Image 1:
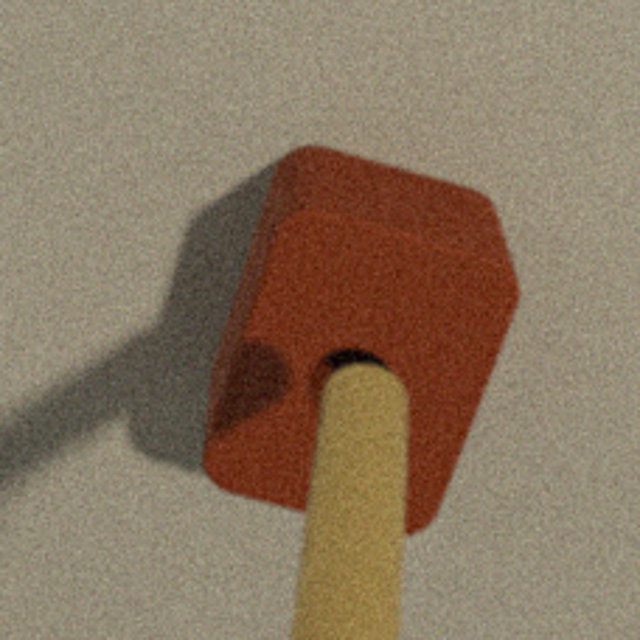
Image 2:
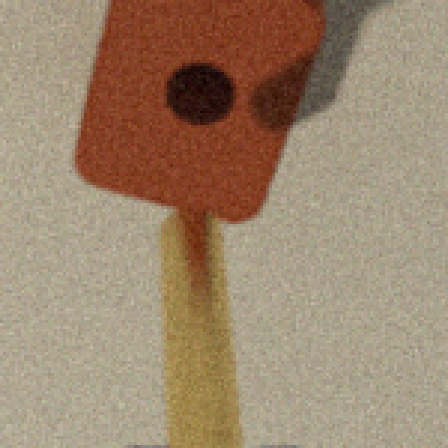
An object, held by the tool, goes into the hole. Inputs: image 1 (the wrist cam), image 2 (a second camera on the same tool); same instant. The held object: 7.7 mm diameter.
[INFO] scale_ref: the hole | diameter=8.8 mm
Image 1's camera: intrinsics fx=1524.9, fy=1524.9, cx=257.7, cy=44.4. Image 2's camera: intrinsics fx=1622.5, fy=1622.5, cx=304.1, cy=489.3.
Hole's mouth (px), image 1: (350, 386)
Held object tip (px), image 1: (364, 402)
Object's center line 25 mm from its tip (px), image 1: (348, 598)
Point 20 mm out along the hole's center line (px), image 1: (358, 504)
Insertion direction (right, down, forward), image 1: [0.02, -0.31, 0.95]
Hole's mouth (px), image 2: (200, 94)
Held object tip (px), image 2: (190, 236)
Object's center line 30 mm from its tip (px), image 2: (201, 384)
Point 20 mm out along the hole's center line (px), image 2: (192, 181)
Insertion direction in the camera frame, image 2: [0.00, -0.67, 0.74]
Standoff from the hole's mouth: 17.8 mm
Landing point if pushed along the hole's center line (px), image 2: (198, 157)
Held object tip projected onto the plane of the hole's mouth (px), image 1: (357, 306)

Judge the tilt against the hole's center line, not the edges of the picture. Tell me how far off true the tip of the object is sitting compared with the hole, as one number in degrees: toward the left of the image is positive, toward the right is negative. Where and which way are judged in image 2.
5°

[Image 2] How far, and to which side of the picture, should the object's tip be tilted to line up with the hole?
5° to the right

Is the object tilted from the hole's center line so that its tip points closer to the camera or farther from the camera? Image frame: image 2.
Farther

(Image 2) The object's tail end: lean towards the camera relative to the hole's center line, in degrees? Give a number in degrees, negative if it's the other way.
3

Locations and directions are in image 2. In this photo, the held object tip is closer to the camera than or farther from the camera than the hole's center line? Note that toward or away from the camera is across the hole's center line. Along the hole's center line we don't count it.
Farther

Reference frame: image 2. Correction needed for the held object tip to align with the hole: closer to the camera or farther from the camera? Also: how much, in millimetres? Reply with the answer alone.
Closer, 8.9 mm
